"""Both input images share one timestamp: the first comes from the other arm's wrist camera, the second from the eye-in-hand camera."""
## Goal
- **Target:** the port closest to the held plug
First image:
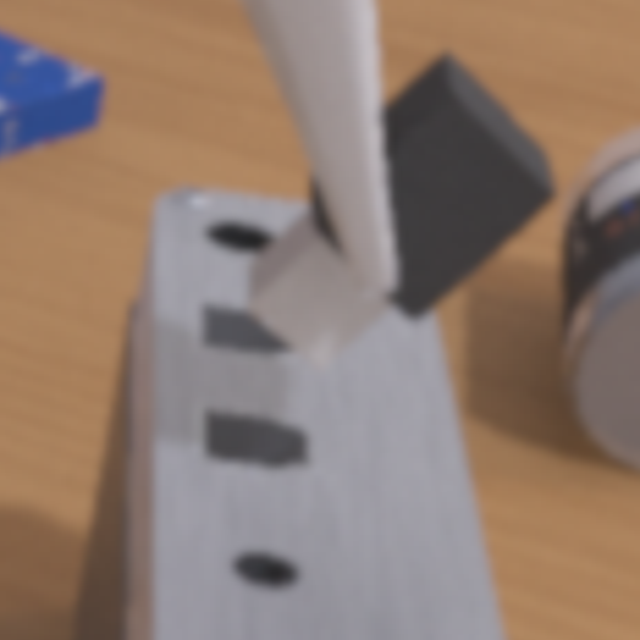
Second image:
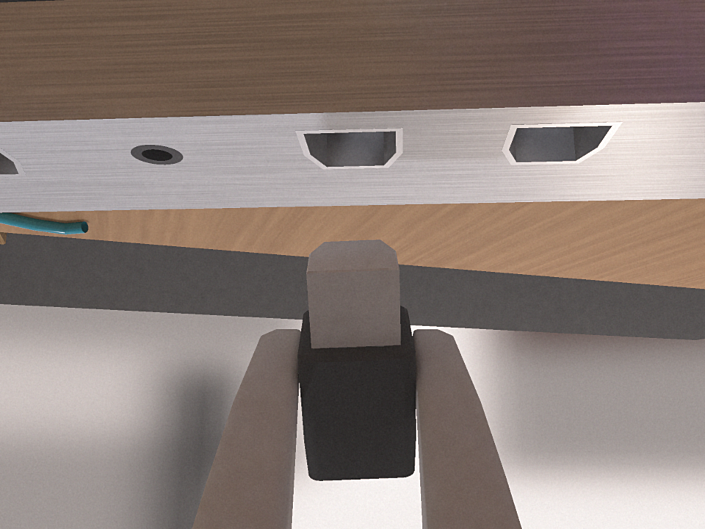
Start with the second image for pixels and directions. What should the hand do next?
Tilt the held plug's rear end 2° to the left and 35° toward the viewer, pivoting on its tip. Twist it 4° anticlockwise, as seen from its rear end. Then guide it straight in.
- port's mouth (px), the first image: (256, 441)
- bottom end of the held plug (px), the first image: (284, 320)
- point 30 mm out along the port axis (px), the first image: (307, 216)
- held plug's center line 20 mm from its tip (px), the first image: (409, 205)
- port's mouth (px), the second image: (352, 150)
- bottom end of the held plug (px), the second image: (352, 254)
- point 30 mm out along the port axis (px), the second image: (352, 344)
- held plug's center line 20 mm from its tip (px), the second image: (357, 372)
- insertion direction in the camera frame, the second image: [0.00, -0.97, 0.24]
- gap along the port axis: 16.6 mm
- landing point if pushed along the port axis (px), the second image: (352, 150)
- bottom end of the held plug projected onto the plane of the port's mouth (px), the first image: (256, 440)
